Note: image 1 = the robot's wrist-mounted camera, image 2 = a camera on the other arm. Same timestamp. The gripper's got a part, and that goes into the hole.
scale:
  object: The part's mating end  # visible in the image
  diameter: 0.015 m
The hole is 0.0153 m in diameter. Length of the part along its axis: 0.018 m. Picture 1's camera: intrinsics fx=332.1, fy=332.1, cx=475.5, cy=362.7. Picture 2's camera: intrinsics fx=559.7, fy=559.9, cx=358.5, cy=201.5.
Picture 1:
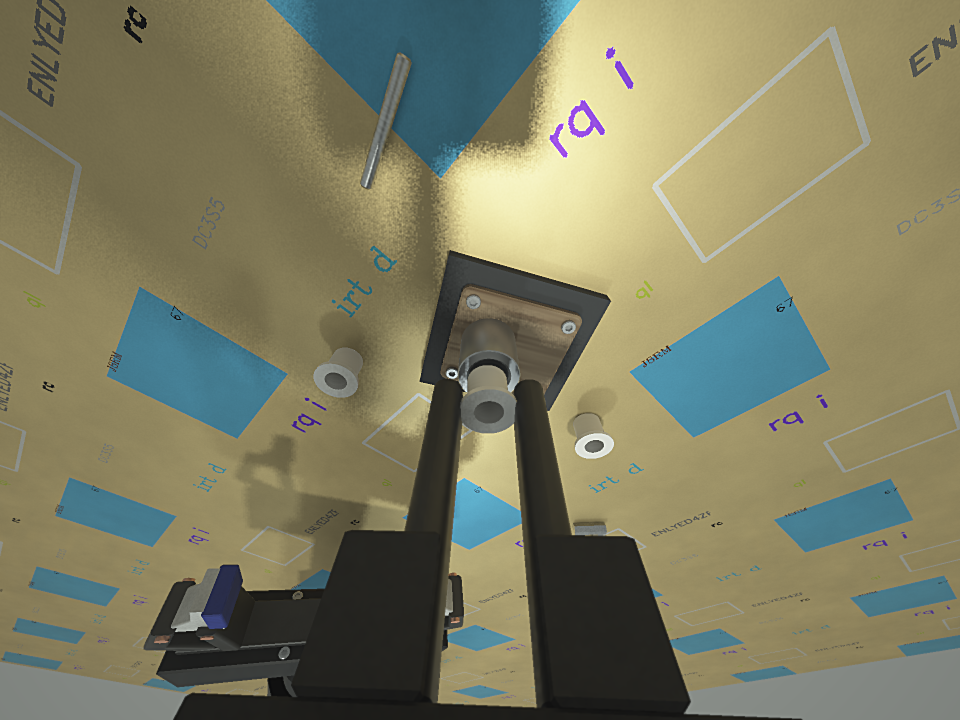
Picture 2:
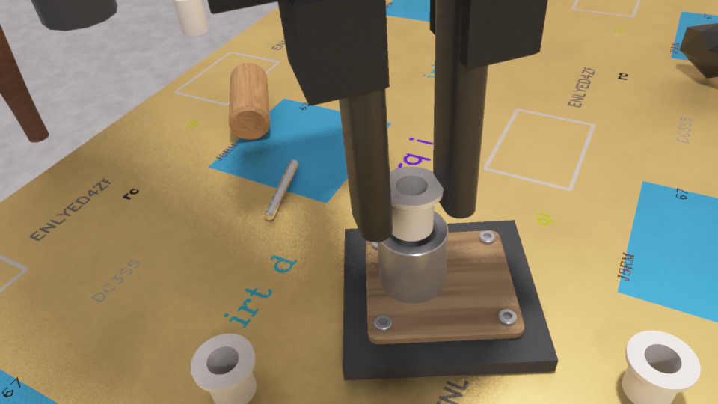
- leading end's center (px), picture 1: [487, 381]
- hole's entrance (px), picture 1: [488, 377]
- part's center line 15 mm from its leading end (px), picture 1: [488, 407]
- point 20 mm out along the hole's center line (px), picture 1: [489, 413]
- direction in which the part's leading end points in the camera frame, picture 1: [-0.01, -0.56, 0.83]
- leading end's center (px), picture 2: [410, 225]
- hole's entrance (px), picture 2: [412, 228]
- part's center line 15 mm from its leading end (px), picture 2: [411, 191]
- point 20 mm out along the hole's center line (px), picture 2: [412, 184]
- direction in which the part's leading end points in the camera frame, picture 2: [0.04, 0.77, 0.64]
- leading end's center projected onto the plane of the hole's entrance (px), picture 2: [410, 230]
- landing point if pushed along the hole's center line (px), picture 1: [487, 377]

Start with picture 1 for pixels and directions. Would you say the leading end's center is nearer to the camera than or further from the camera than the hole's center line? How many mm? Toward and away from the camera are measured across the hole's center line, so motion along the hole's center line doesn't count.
further, 0.5 mm

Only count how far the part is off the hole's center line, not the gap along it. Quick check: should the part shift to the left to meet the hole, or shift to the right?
It should shift to the right.

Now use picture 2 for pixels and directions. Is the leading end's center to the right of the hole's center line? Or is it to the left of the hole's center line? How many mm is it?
left, 0.5 mm
